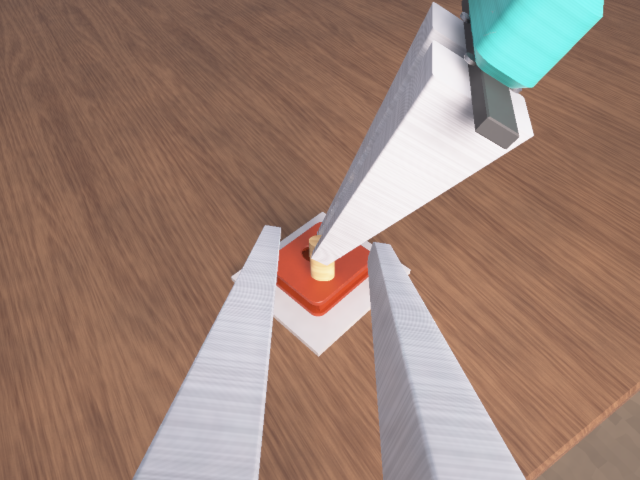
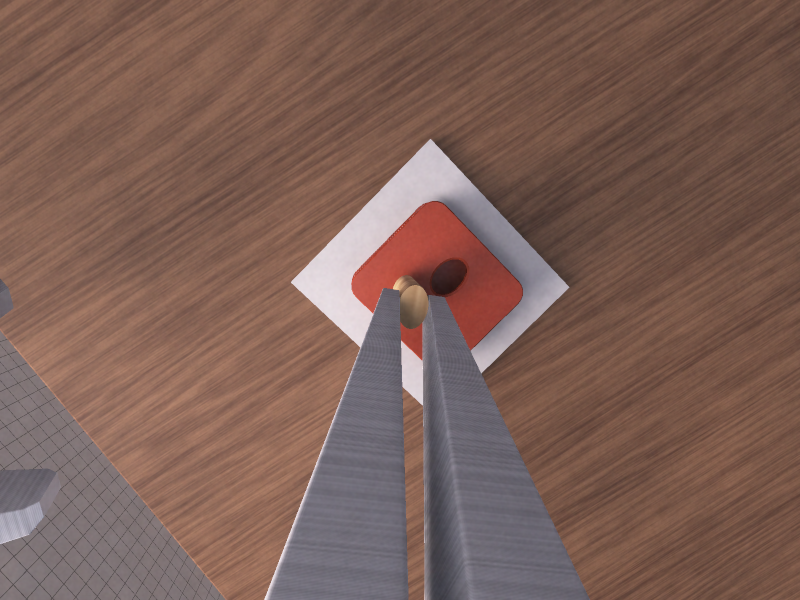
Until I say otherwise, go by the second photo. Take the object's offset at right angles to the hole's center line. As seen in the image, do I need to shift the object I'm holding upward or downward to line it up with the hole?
upward
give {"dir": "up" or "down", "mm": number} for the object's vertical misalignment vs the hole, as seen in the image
{"dir": "down", "mm": 5.8}
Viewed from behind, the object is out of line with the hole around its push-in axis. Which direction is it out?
Counterclockwise
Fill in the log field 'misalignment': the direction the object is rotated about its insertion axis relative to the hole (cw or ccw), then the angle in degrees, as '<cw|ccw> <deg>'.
ccw 35
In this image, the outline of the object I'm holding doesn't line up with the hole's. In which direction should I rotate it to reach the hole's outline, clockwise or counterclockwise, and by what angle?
Clockwise, 35°.
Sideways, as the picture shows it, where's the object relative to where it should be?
Too far left
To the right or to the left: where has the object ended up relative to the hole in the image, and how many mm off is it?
To the left, 16.5 mm
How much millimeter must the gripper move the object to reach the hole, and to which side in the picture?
16.5 mm to the right
